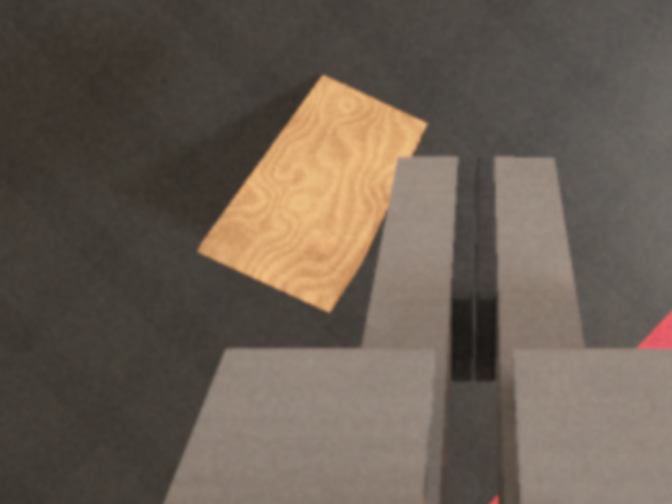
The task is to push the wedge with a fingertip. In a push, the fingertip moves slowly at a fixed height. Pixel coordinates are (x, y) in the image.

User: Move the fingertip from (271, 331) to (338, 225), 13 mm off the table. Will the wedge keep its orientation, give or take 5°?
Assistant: No.
